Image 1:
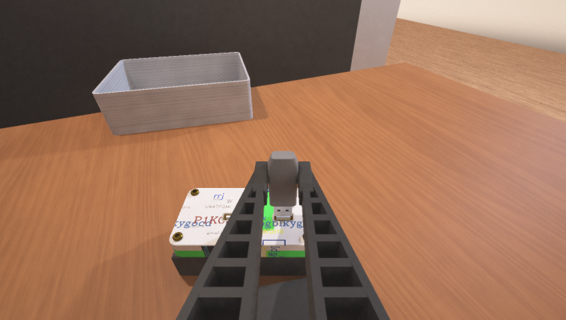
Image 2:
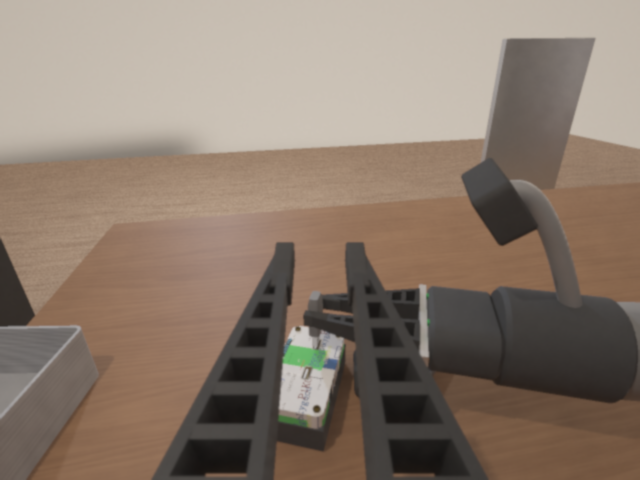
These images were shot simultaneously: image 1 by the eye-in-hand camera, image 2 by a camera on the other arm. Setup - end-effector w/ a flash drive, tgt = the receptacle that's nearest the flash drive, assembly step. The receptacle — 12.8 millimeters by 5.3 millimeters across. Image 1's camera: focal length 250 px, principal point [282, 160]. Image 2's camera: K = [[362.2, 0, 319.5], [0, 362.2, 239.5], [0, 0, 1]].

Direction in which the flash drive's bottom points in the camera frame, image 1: [0.00, 0.79, 0.62]
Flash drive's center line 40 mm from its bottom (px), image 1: [282, 167]
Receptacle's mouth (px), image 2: [317, 344]
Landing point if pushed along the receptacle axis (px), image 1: [282, 216]
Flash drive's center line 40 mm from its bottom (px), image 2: [315, 304]
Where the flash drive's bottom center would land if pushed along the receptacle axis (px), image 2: [316, 344]
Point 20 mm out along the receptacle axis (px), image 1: [283, 196]
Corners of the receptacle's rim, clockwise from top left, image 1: [274, 213], [292, 213], [293, 219], [273, 219]
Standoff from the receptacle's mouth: 3 mm
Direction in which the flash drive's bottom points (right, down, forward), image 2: [0.02, 0.90, 0.44]
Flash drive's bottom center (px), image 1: [282, 213]
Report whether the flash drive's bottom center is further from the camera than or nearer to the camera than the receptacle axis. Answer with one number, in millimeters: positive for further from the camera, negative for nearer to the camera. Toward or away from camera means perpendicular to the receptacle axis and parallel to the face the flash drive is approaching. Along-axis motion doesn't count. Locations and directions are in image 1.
1
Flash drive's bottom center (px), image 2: [316, 341]
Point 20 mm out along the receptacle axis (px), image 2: [316, 326]
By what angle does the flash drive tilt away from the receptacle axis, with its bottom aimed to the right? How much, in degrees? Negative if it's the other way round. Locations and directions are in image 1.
0
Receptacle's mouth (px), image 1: [283, 216]
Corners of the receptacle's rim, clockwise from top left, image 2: [316, 338], [321, 339], [318, 349], [312, 348]
